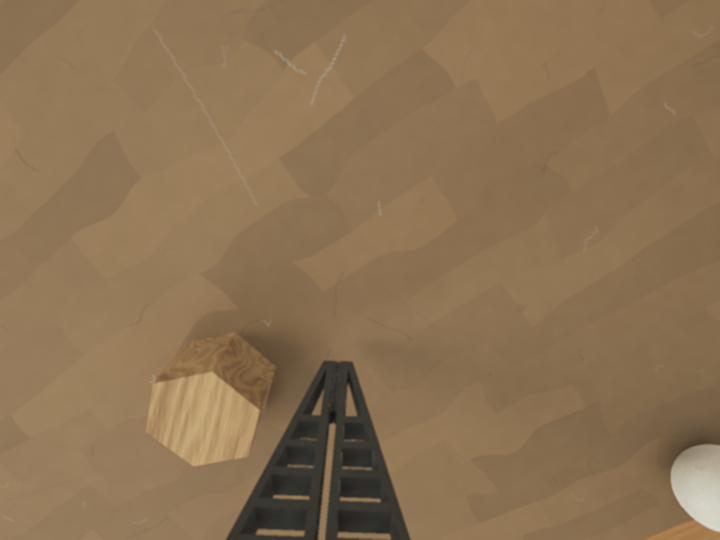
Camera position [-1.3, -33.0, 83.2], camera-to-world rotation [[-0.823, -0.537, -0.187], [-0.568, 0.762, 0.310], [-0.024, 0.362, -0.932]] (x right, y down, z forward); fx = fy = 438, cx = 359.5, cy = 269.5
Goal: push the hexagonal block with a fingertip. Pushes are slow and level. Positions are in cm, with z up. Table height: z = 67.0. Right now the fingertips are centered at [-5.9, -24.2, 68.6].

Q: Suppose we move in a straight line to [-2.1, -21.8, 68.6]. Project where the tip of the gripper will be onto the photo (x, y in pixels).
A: [223, 363]

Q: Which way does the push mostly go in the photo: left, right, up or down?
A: left

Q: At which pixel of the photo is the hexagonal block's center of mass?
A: [214, 397]

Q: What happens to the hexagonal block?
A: It slides, and turns counterclockwise by about 30° (seen from above).
